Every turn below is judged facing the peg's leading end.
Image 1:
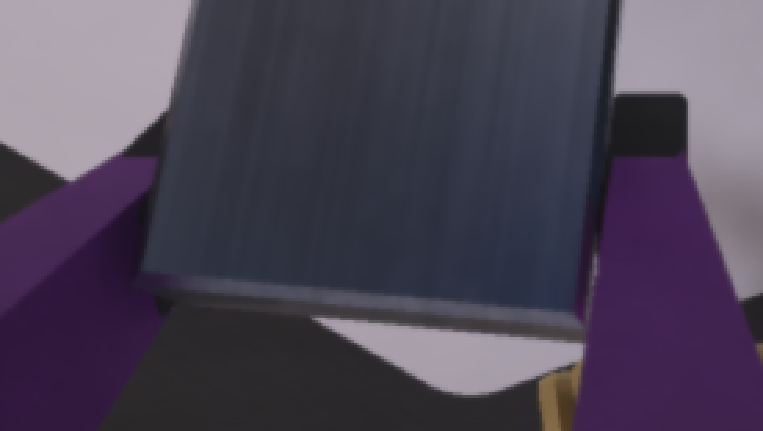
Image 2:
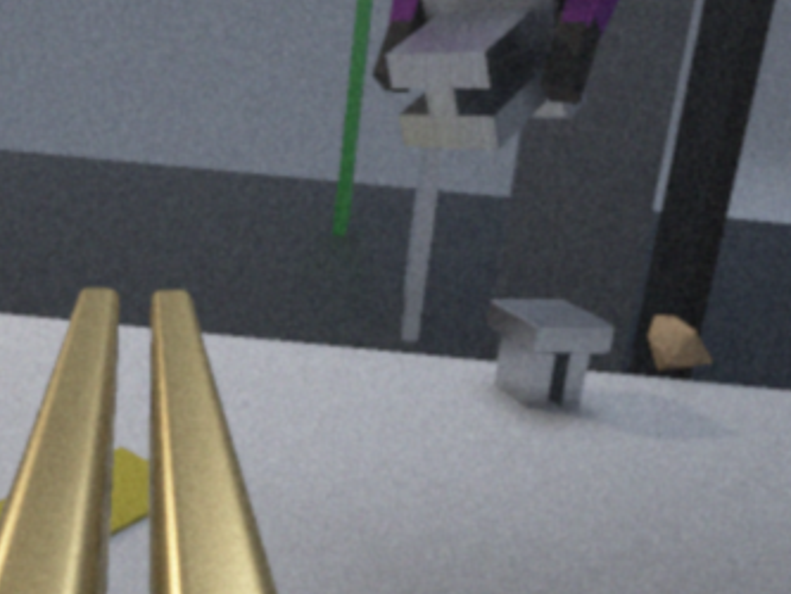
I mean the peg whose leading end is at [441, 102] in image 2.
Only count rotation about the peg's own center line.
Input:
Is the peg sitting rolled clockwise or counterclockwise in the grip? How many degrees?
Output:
Counterclockwise, 5°

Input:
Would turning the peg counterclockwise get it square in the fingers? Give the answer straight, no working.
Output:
No
